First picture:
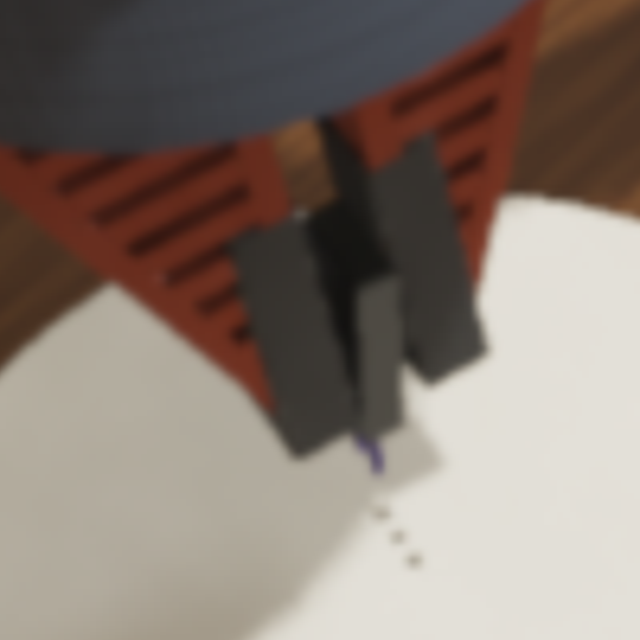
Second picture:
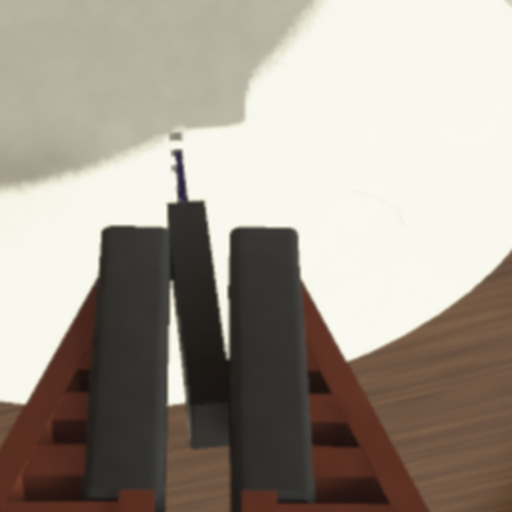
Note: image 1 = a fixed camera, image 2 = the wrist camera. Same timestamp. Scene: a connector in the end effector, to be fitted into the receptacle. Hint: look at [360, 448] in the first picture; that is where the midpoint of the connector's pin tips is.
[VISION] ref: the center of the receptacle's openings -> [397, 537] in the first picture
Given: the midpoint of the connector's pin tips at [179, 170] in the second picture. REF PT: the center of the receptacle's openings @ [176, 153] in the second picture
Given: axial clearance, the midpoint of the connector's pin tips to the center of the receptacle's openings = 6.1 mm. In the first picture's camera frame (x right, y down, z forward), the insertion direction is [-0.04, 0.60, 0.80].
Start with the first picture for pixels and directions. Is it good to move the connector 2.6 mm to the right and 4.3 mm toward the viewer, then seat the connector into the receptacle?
Yes. It's already straight, so go ahead.

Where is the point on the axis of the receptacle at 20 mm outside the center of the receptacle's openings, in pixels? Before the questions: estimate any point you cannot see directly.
[391, 390]

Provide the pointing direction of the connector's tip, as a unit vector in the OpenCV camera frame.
[-0.04, 0.60, 0.80]

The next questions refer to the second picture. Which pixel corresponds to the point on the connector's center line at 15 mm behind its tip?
[195, 303]

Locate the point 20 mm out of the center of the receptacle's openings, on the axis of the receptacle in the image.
[197, 322]

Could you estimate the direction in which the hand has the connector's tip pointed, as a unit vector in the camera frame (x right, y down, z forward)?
[-0.11, -0.80, 0.59]

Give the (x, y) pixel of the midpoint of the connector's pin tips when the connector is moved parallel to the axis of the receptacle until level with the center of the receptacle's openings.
[172, 121]

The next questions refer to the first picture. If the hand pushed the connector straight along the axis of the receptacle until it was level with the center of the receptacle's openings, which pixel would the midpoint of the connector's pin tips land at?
[362, 492]

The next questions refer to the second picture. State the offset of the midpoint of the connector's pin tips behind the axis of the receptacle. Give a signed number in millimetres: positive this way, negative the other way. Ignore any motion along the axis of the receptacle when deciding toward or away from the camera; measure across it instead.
-5.0

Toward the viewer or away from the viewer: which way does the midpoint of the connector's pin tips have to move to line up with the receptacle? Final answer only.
Away
